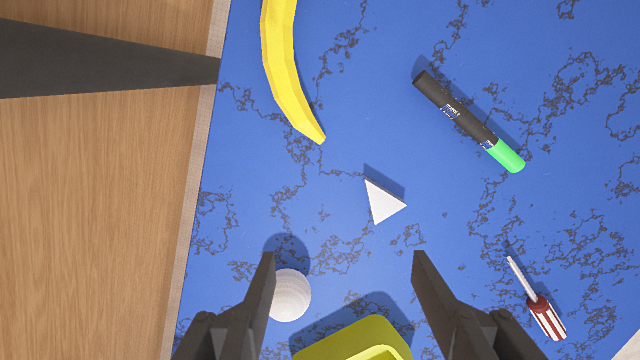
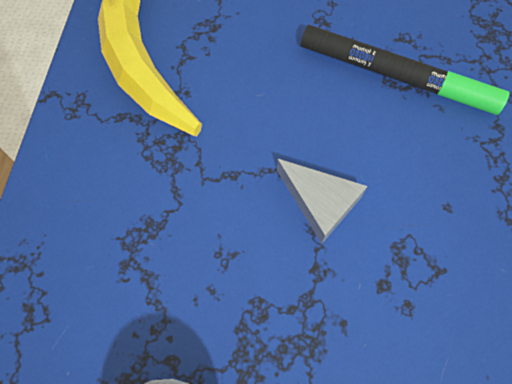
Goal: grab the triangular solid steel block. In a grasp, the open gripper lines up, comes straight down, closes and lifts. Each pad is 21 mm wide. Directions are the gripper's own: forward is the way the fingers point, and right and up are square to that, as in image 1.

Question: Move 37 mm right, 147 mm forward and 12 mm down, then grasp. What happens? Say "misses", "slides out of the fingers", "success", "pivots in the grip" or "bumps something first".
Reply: success
